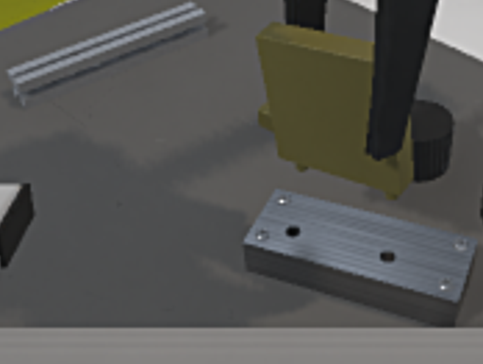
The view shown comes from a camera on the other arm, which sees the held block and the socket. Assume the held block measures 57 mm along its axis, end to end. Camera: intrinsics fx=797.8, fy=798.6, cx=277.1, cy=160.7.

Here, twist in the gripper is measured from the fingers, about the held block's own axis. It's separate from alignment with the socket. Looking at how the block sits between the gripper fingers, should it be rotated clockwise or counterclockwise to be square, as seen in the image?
Clockwise
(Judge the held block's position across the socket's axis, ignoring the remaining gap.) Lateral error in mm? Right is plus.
2 mm
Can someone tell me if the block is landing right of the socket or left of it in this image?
It's landing right of it.
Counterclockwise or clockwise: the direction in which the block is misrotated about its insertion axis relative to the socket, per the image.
clockwise
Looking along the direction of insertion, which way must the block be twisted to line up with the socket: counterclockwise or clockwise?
counterclockwise
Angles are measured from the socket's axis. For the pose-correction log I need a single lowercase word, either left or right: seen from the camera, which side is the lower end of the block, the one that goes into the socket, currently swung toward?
right
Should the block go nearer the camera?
Yes
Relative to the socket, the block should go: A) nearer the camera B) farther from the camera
A
